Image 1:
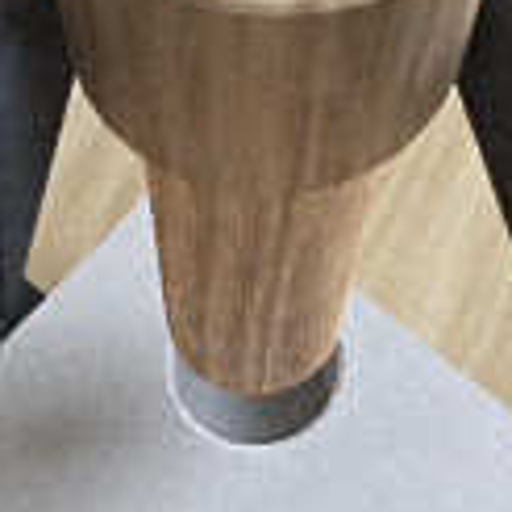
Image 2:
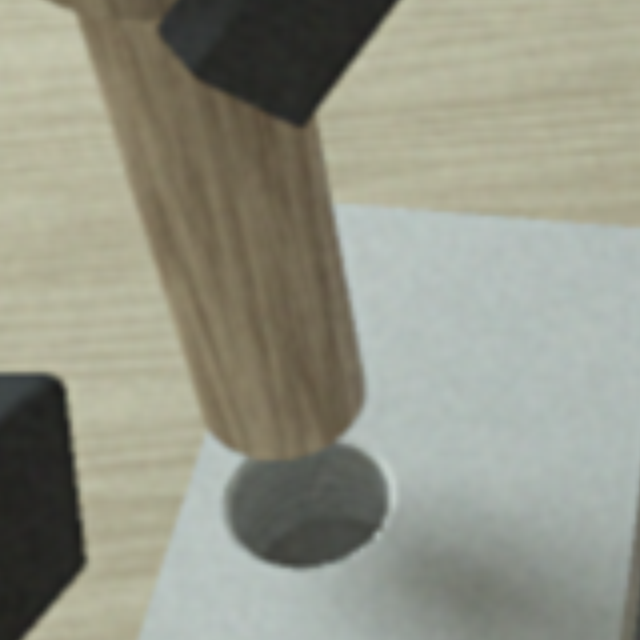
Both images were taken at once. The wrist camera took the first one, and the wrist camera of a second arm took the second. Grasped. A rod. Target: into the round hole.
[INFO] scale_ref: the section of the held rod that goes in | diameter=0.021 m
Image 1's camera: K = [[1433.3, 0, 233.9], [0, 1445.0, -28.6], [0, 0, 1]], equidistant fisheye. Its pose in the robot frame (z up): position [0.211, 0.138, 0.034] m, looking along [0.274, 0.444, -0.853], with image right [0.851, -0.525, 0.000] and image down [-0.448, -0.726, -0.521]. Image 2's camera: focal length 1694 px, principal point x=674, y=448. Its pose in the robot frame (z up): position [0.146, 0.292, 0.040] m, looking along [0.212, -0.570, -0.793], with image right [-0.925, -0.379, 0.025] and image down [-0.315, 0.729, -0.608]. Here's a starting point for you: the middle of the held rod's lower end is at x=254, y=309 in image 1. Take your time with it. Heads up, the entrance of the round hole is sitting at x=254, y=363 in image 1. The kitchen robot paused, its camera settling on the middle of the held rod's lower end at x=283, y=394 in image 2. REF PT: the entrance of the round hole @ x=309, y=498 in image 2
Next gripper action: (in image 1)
It's lined up and straight, so push it straight in.
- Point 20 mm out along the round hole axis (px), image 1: x=256, y=318
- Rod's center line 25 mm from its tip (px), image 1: x=257, y=233
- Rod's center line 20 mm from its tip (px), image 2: x=257, y=288
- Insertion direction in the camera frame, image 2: [-0.03, 0.61, 0.79]
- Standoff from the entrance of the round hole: 23.2 mm
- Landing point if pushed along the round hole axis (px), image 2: x=310, y=500
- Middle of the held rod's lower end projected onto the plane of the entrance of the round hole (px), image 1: x=252, y=363
